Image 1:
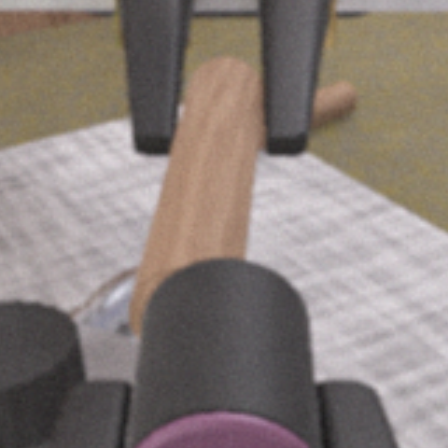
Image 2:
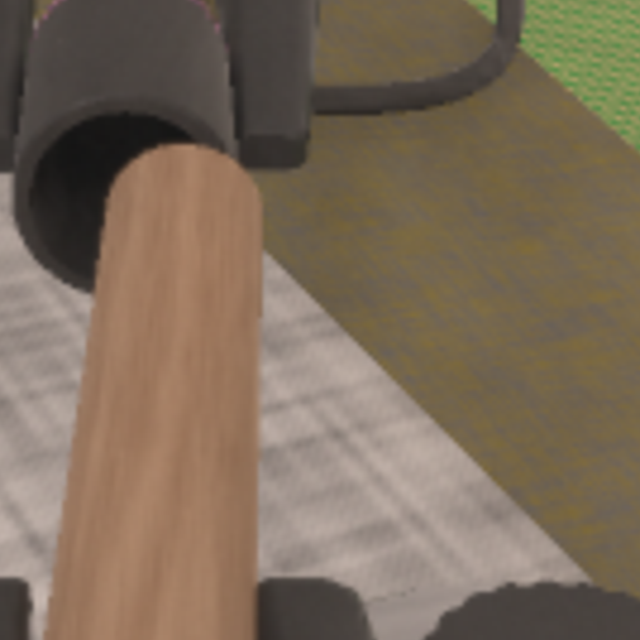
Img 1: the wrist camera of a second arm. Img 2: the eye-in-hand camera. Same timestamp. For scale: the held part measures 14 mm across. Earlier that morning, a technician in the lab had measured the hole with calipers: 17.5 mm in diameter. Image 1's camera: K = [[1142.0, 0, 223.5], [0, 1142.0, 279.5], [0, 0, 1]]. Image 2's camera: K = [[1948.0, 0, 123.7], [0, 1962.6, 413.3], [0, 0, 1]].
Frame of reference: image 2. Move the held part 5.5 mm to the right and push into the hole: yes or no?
No. That move goes the wrong way. Swing the held part's tail end 3.3° to the right and 2.5° nearer to the camera, pivoting on its leading end. Move the held part 5.5 mm to the left. Then slide it straight in.
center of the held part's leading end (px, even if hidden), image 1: (182, 324)
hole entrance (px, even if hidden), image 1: (226, 327)
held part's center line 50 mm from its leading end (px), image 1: (213, 160)
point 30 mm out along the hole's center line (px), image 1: (228, 209)
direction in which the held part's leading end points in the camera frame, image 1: [-0.07, 0.50, -0.86]
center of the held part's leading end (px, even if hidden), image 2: (185, 204)
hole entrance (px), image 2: (125, 201)
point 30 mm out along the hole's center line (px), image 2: (122, 376)
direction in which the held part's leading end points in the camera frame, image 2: [0.07, -0.58, 0.81]
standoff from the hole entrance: 0.5 mm
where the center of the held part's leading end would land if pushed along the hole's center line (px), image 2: (185, 201)
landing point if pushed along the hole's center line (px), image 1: (181, 327)
